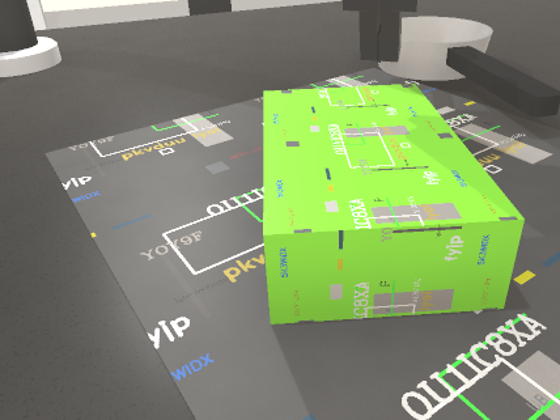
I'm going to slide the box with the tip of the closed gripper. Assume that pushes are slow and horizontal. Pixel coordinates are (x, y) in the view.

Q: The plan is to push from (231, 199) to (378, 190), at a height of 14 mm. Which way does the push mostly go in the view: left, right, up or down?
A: right

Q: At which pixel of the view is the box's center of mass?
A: (358, 177)

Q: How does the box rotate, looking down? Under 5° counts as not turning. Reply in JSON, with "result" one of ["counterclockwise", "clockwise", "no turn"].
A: {"result": "no turn"}
